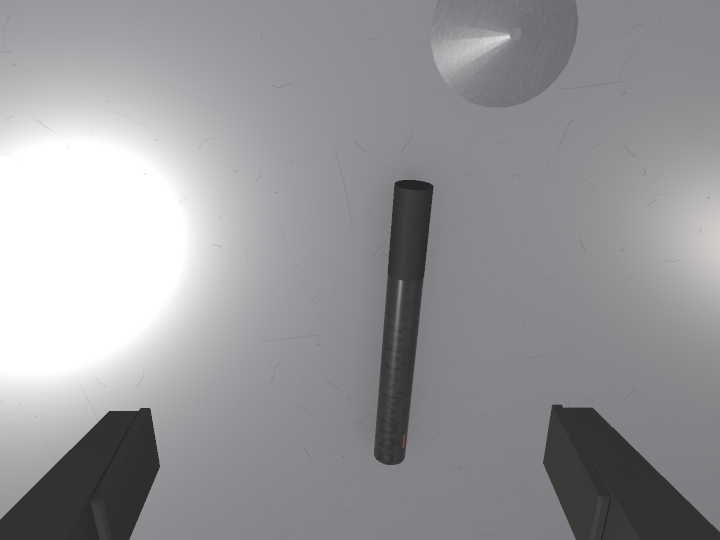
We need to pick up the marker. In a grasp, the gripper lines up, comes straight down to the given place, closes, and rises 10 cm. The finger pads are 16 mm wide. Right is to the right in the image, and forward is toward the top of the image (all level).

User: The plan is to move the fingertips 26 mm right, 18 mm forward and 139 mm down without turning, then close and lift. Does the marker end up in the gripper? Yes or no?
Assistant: Yes
